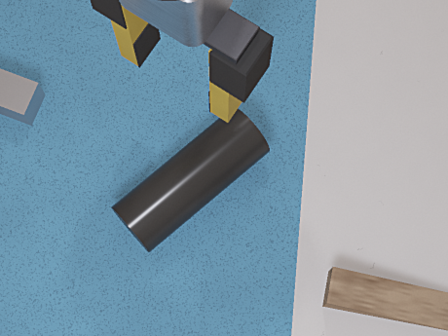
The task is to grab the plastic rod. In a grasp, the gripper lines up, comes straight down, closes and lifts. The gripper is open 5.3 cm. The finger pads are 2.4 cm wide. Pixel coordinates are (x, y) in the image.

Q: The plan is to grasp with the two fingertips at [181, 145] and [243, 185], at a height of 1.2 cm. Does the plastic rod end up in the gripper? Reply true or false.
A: true
